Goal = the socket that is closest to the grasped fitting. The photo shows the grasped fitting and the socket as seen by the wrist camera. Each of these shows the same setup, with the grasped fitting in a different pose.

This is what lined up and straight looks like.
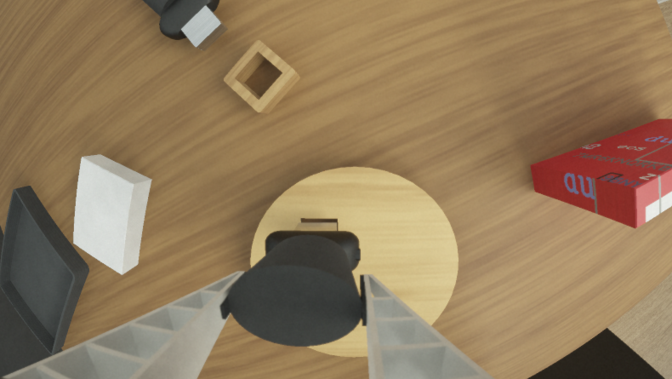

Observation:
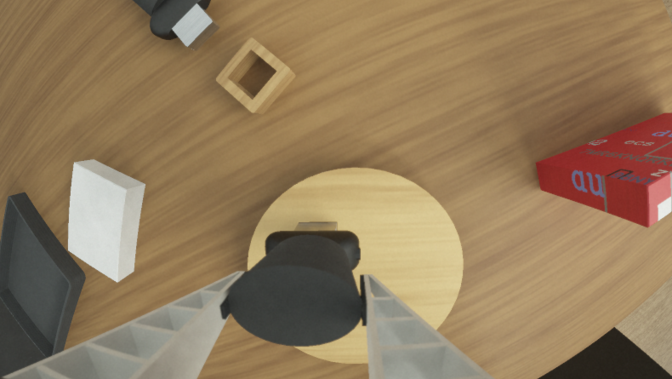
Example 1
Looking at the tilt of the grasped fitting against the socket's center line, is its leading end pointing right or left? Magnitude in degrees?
0.0 deg
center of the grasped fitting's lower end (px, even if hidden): (318, 232)
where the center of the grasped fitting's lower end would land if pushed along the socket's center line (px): (318, 232)
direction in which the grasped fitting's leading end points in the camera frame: [0.01, -0.18, 0.98]

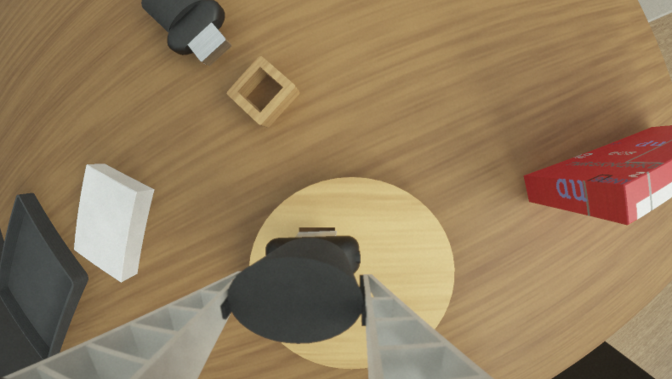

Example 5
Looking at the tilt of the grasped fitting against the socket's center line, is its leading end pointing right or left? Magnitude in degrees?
0.0 deg
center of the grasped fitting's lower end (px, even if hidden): (318, 241)
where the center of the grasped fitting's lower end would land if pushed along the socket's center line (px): (320, 237)
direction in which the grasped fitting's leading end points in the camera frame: [0.01, -0.09, 1.00]

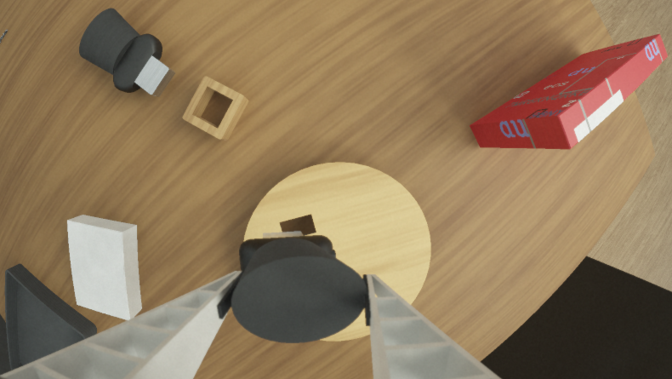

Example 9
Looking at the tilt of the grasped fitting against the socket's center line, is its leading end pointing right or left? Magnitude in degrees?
left, 8.2 deg
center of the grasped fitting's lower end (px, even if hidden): (282, 242)
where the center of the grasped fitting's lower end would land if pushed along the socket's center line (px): (285, 230)
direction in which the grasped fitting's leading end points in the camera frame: [-0.27, -0.08, 0.96]

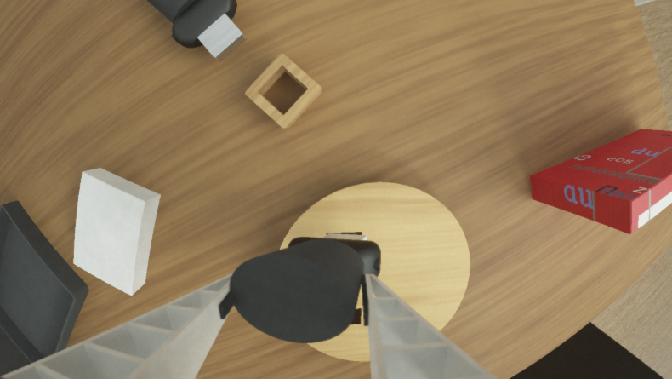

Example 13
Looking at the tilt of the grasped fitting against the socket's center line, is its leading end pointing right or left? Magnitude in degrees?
right, 16.9 deg
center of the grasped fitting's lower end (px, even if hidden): (348, 244)
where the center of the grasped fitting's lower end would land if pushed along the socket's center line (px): (345, 237)
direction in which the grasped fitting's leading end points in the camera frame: [0.24, -0.07, 0.97]

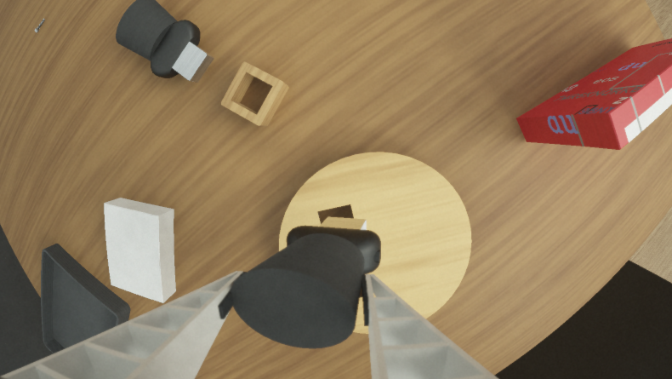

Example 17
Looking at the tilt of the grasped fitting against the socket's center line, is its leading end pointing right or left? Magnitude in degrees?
right, 12.8 deg
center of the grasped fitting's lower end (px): (347, 228)
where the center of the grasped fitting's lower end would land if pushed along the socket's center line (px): (348, 215)
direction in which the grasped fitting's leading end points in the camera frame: [0.23, -0.23, 0.95]

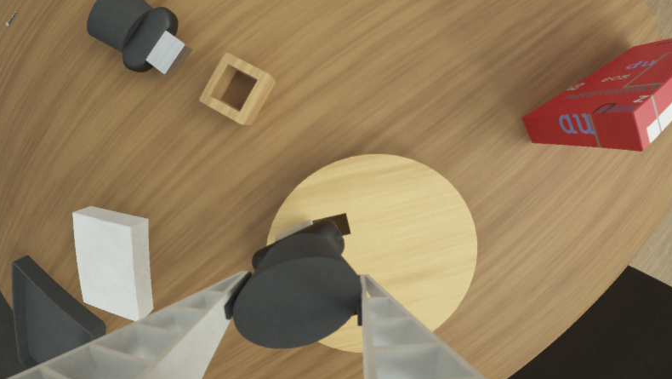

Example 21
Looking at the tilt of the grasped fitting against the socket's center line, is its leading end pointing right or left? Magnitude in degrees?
left, 4.6 deg
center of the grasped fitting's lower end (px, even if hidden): (298, 236)
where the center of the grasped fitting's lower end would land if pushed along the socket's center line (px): (299, 235)
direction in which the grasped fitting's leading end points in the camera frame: [-0.14, -0.14, 0.98]
